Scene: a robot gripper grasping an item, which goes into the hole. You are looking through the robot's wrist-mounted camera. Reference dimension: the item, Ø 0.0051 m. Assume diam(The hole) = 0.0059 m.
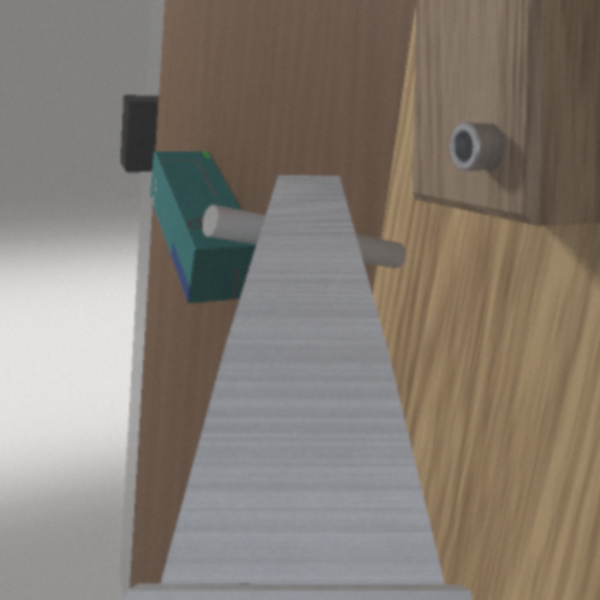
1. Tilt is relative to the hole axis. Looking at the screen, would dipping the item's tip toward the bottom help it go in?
No
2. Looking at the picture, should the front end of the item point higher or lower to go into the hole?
higher
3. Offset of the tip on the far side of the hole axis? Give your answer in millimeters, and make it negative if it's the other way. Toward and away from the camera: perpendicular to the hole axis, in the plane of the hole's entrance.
13.4
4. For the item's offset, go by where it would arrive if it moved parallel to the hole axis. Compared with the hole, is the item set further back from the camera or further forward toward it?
Further back
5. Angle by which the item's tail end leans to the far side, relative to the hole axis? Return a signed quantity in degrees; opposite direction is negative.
-12
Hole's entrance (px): [462, 146]
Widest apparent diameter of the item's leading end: 26 px
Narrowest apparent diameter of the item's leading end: 17 px
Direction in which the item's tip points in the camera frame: [0.80, 0.24, 0.55]
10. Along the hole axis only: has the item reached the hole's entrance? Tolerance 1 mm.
No
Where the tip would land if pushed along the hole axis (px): [429, 253]
